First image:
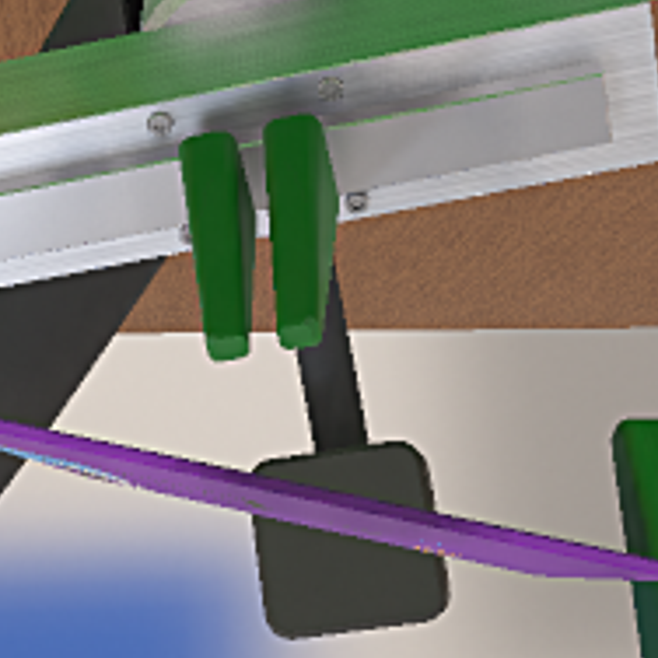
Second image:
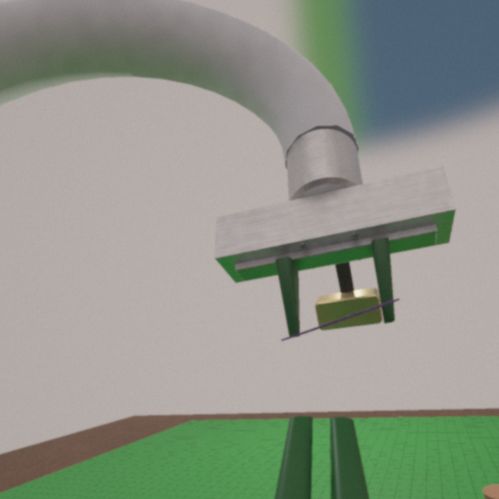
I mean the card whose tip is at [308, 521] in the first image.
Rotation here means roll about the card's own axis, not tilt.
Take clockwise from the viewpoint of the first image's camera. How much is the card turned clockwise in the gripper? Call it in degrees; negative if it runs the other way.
10.4

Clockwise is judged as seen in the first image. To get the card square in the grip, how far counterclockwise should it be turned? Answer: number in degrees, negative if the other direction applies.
10.4
